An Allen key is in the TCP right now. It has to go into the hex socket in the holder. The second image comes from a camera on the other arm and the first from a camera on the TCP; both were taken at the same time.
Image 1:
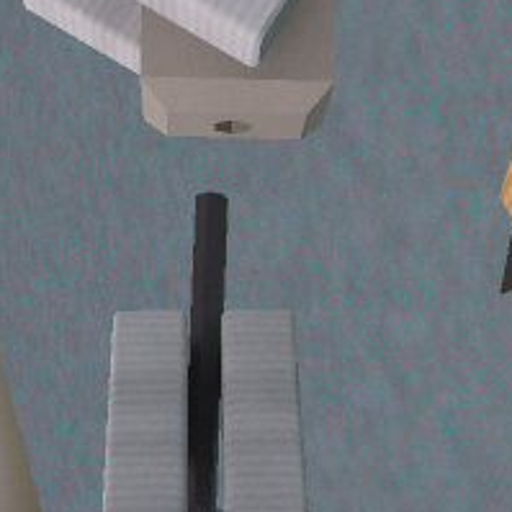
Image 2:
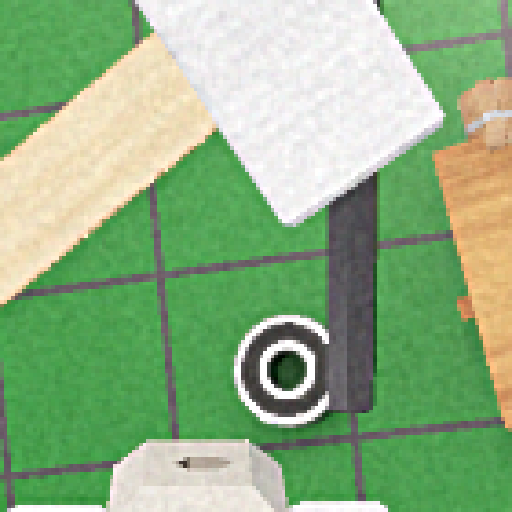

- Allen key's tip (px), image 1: [212, 195]
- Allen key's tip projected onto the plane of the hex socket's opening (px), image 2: [350, 467]
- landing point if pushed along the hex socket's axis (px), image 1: [212, 157]
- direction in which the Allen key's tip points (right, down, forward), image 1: [0.03, -0.99, 0.16]
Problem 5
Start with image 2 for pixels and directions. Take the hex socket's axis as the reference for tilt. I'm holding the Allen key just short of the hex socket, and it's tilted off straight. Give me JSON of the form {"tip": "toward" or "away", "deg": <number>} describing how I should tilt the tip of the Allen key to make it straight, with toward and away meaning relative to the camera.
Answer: {"tip": "toward", "deg": 2}
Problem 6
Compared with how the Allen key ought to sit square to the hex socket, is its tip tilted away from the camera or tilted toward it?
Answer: Away from the camera
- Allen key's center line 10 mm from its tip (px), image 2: [352, 260]
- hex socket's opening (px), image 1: [232, 127]
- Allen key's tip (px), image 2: [351, 408]
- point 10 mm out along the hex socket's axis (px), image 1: [231, 226]
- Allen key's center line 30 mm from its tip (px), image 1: [200, 482]
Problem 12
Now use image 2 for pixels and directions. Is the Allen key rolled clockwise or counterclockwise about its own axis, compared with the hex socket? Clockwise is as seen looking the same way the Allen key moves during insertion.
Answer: counterclockwise
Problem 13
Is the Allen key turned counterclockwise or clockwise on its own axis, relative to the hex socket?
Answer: counterclockwise
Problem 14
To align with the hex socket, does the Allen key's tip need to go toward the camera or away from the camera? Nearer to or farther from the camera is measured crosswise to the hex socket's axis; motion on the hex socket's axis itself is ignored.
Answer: away
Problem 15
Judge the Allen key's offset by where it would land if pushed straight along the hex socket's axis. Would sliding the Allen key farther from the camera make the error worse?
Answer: No
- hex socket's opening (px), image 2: [204, 463]
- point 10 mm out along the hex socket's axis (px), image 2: [202, 318]
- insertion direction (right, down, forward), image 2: [0.00, 0.96, 0.30]
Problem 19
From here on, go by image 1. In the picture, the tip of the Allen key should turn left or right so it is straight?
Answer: left
